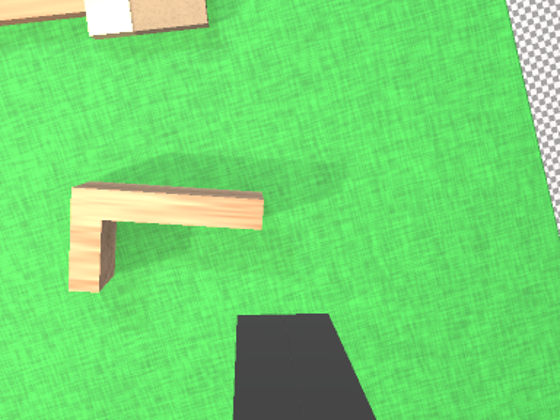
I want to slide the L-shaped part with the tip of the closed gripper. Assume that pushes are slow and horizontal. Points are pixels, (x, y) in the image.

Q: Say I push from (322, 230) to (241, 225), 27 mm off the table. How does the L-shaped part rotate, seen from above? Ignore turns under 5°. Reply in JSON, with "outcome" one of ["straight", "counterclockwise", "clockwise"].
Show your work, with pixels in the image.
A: In the image, it goes mostly left.
The center of mass is at (149, 216). Projected to the push's height, it's at (146, 219).
The push's line passes through the center of mass.
Pushing left, through the center of mass, slides it with almost no turn.
Answer: {"outcome": "straight"}
